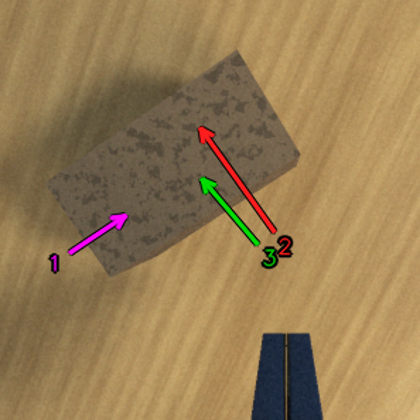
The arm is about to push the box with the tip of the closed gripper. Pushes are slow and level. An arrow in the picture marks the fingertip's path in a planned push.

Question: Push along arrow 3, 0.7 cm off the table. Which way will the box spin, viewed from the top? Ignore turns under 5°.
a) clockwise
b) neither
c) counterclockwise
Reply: b
